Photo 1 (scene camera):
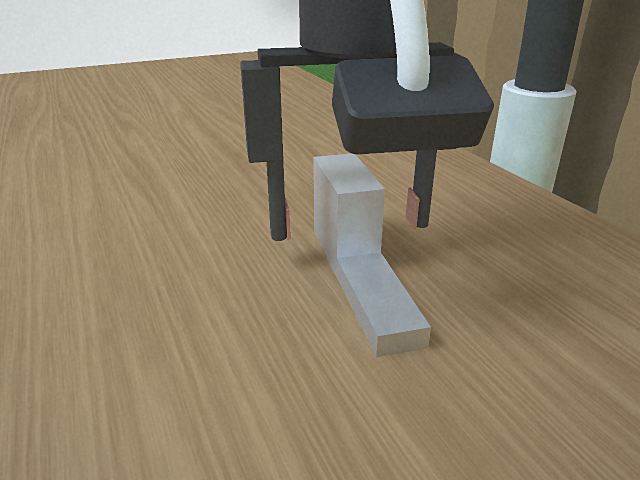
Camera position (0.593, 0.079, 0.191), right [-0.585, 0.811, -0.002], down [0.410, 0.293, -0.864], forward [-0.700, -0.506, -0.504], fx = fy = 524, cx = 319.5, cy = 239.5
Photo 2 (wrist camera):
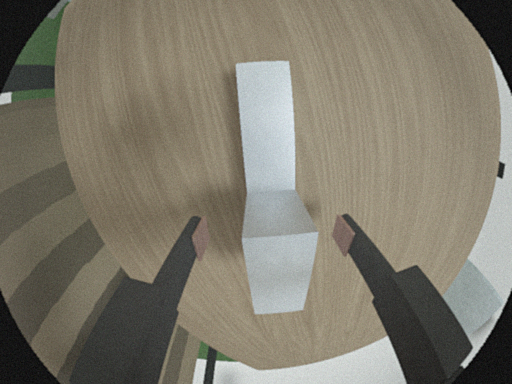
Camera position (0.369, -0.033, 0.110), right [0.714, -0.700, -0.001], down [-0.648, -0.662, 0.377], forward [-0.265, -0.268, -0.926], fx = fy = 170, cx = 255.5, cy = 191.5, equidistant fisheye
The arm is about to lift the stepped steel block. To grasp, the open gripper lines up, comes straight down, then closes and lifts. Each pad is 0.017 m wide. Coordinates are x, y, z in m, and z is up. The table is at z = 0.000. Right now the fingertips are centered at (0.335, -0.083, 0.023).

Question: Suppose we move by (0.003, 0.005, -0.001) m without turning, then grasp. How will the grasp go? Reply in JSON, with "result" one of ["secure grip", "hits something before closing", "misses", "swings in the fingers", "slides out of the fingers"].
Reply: {"result": "secure grip"}

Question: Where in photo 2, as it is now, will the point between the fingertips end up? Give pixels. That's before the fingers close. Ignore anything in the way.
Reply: (271, 219)

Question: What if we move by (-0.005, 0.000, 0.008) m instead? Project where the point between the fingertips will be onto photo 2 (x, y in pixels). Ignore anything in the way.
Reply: (268, 239)

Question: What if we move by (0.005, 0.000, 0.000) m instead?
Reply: (279, 223)
